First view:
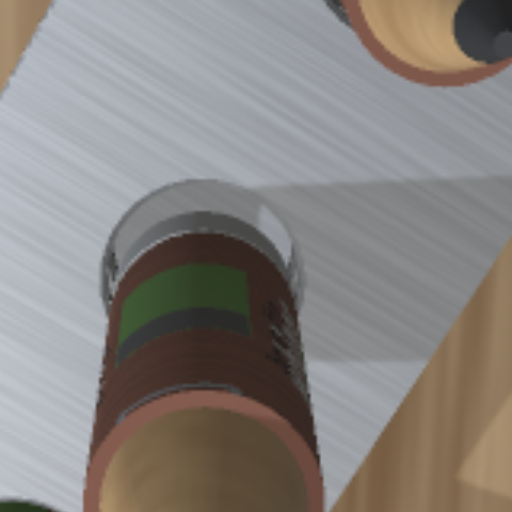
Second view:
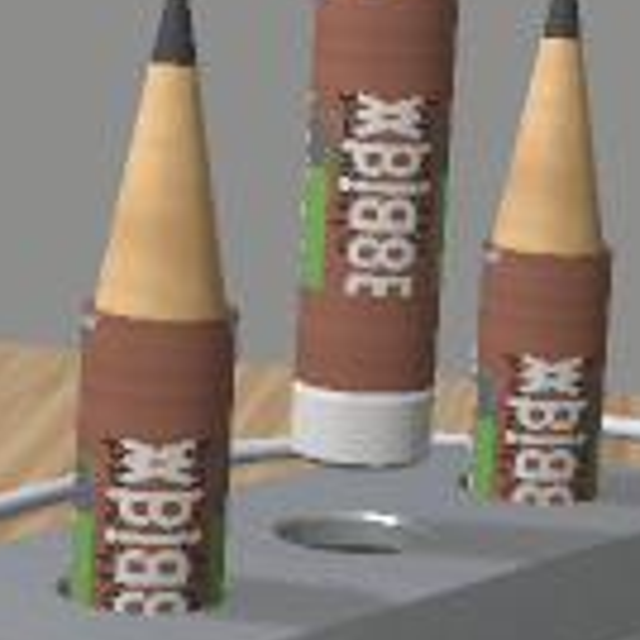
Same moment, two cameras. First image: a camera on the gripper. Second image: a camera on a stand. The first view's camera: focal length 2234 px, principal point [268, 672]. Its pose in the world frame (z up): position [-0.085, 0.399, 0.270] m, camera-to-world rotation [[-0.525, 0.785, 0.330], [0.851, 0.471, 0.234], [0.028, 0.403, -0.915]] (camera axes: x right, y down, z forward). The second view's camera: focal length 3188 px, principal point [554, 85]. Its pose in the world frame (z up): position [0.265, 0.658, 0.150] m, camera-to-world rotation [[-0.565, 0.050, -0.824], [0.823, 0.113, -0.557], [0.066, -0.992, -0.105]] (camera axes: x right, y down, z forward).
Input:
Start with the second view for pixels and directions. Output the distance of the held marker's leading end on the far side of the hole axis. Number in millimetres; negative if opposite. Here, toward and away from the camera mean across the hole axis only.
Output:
0.6

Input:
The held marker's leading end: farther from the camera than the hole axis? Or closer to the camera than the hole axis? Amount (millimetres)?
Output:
farther, 0.6 mm
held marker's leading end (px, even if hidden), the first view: [203, 299]
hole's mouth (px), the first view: [202, 281]
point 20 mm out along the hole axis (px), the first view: [203, 335]
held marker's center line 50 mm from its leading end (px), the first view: [204, 468]
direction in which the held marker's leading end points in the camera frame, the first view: [-0.03, -0.40, 0.91]
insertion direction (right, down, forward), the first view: [-0.03, -0.40, 0.91]
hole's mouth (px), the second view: [354, 532]
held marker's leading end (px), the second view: [360, 456]
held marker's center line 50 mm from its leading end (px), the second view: [384, 49]
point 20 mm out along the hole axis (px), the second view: [364, 371]
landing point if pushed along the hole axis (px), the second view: [355, 531]
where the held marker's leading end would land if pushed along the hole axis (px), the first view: [203, 275]
